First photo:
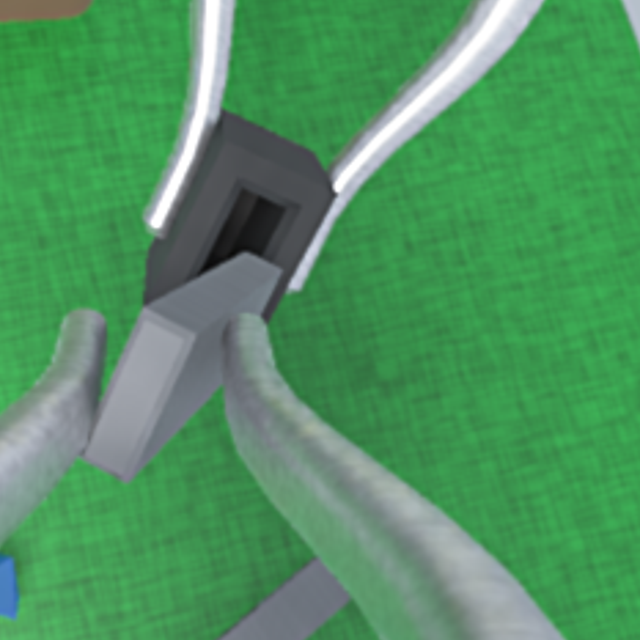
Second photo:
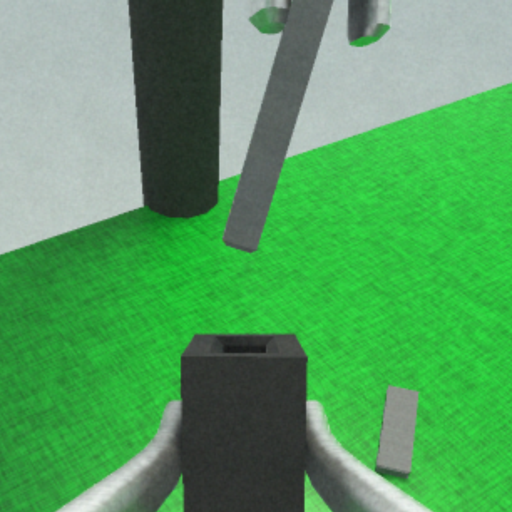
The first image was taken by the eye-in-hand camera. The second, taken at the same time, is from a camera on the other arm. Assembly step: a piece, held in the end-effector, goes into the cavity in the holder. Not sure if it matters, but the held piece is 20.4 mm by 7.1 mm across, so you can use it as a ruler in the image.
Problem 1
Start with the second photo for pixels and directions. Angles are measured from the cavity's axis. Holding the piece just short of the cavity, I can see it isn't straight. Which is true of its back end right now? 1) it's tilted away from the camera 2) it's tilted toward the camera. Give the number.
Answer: 2
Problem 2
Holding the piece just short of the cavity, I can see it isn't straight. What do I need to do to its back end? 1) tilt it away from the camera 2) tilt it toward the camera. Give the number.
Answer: 1
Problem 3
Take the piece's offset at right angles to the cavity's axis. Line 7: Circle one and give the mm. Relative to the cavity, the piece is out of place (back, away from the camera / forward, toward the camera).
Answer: Back, away from the camera, 4.6 mm
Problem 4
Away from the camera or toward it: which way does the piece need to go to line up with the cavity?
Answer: toward
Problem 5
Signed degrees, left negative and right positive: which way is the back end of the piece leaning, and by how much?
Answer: +17°
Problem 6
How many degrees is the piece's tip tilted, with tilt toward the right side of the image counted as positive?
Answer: -17°
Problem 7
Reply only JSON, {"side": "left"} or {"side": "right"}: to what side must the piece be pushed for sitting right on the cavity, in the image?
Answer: {"side": "right"}
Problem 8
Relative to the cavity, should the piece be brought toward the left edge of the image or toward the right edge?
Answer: It should be brought toward the right edge.
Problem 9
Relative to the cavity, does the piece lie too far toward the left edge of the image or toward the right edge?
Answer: It lies too far toward the left edge.
